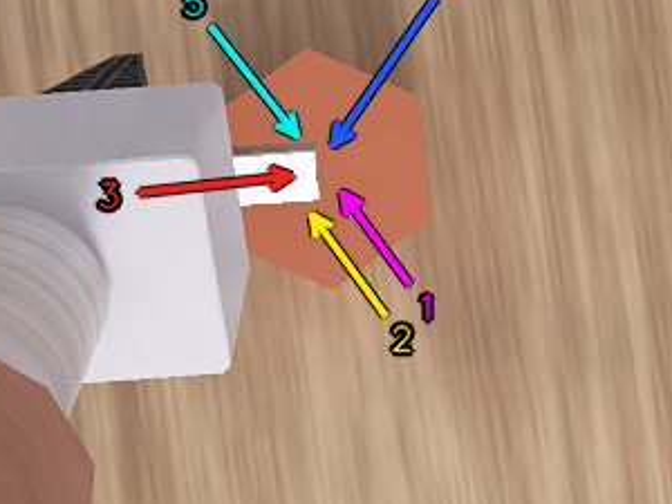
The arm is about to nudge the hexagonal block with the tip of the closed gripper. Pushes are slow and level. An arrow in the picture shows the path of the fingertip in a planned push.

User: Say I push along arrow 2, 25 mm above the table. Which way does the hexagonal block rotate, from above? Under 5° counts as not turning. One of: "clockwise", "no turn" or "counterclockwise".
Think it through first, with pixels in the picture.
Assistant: The push goes from (384, 313) to (312, 215).
In the picture, it goes mostly up.
The center of mass is at (324, 169).
The push's line passes left of the center of mass.
Pushing up, left of the center of mass, turns it clockwise.
Answer: clockwise
